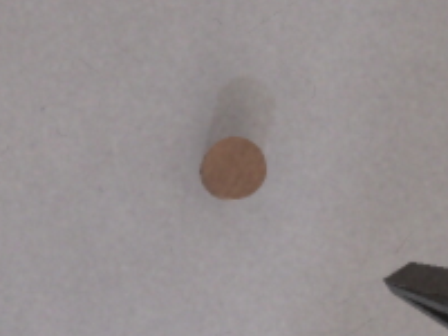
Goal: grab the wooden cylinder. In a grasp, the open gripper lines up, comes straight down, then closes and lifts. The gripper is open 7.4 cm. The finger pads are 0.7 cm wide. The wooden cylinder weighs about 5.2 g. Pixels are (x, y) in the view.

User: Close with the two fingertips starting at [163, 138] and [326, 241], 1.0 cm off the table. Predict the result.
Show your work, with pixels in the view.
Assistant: Way in: clear.
The fingers overlap it by 1.0 cm from their tips.
Width at the pads: 2.2 cm
Once gripped, the pads press on it about 5° from head-on.
Weight: about 5.2 g
Center of mass: [231, 169], 0.4 cm horizontally from the middle of where it's gripped
The pads can hold that.
Answer: It's held firmly, and lifts cleanly.
